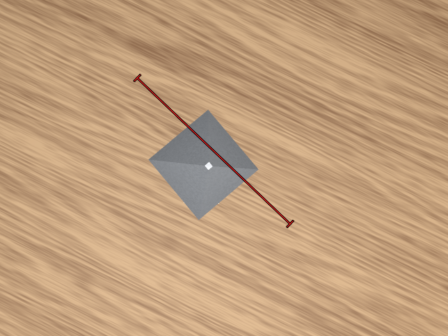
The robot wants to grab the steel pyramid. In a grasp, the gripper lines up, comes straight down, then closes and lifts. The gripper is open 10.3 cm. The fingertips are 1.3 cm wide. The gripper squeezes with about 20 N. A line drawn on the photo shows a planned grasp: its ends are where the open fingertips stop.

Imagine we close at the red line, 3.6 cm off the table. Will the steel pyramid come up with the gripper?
No.
